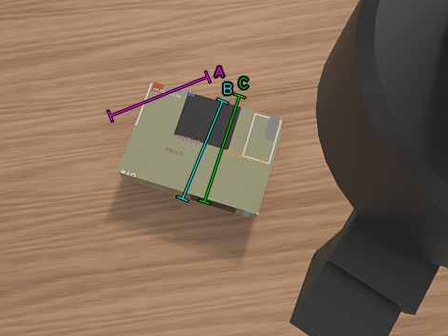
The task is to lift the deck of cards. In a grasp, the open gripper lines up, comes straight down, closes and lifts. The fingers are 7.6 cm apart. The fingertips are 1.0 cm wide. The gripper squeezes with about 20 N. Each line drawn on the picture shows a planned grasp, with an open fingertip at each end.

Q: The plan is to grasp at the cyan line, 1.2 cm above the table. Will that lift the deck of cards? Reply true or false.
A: true
